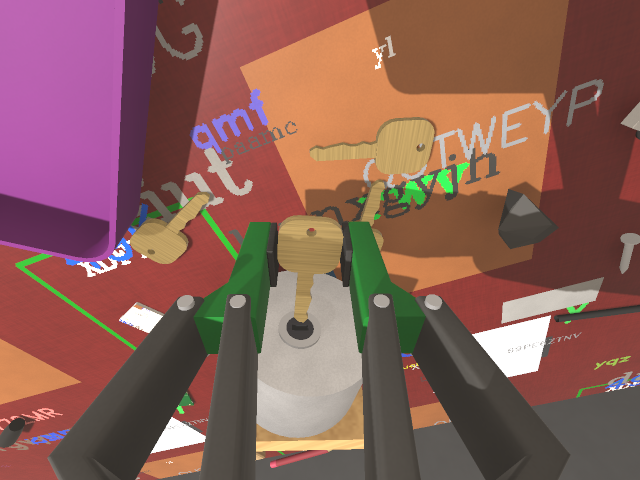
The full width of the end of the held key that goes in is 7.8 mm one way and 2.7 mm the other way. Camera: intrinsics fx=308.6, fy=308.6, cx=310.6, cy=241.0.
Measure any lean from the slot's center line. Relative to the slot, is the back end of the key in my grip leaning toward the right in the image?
No
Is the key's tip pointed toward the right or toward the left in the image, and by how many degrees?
Toward the right, 4°
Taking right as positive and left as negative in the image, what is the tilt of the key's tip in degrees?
4°
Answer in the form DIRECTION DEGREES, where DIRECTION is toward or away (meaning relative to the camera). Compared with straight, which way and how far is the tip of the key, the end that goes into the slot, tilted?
toward 5
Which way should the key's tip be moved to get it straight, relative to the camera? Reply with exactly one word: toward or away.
away
